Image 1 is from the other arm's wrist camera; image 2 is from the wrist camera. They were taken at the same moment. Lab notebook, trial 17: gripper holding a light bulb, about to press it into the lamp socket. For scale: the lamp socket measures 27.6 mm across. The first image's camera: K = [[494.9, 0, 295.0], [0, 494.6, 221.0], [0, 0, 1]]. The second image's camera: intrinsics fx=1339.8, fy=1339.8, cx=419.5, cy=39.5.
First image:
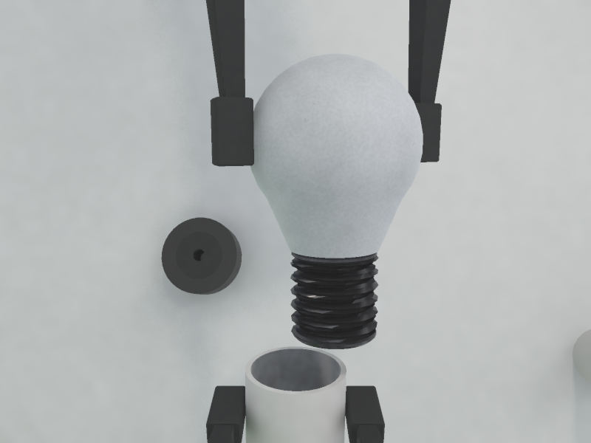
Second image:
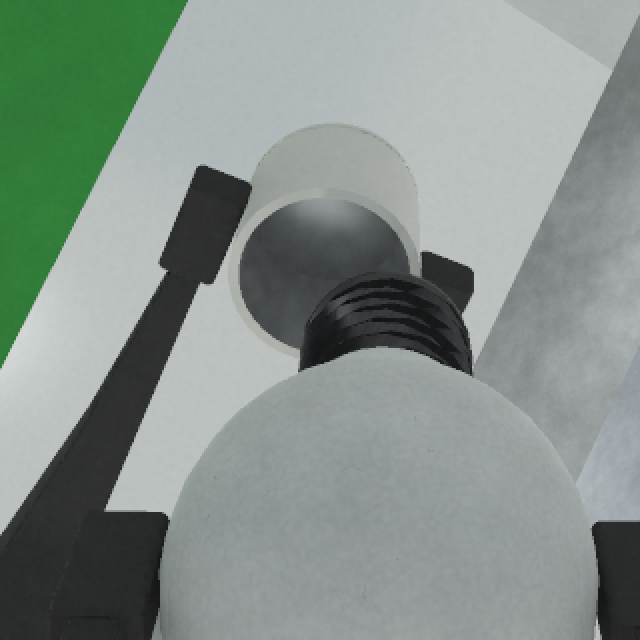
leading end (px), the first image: (334, 333)
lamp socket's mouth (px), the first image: (295, 368)
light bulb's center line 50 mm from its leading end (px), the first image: (333, 165)
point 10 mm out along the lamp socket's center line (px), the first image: (296, 337)
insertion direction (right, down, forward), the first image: [-0.01, 0.98, 0.18]
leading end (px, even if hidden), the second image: (386, 344)
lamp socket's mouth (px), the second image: (324, 277)
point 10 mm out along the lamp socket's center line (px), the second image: (321, 307)
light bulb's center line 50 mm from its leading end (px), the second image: (380, 545)
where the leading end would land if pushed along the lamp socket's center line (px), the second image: (387, 307)
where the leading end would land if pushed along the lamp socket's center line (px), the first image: (333, 370)
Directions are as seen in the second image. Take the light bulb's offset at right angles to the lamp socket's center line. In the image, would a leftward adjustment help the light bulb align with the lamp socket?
Yes
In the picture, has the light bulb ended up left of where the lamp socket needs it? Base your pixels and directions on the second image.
No
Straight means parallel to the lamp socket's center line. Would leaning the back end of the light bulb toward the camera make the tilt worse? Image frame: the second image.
Yes
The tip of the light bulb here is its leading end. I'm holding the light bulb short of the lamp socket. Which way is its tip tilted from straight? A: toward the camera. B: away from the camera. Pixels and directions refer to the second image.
B
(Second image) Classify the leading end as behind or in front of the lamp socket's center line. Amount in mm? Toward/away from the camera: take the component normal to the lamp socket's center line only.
behind, 5 mm
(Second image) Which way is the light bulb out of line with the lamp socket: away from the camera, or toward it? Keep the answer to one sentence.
It is out of line away from the camera.
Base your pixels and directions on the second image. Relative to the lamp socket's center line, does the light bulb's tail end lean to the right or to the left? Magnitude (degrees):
0°
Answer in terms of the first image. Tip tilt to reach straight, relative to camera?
2° away from the camera.
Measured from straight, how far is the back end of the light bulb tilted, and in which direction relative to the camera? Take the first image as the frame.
2°, away from the camera
